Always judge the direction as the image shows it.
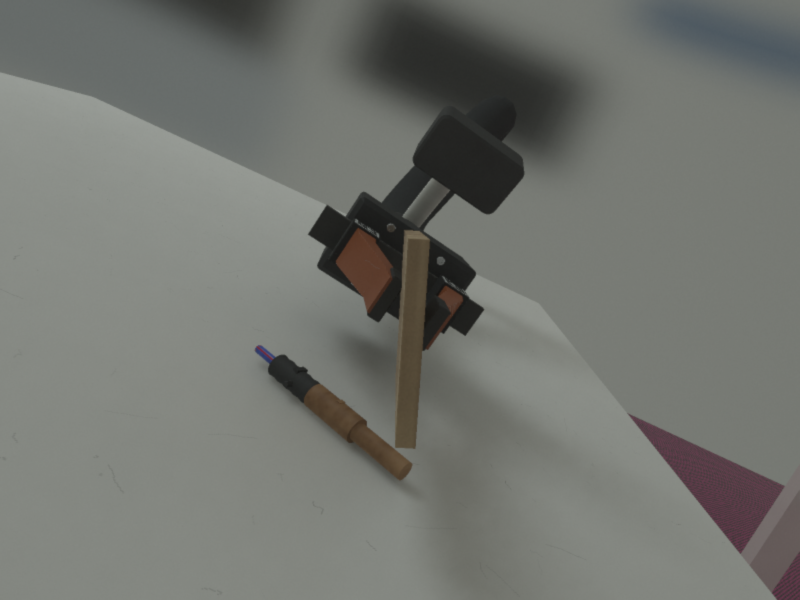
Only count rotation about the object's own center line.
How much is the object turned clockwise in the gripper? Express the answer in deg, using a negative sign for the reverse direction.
-30
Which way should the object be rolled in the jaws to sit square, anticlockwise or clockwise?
Clockwise
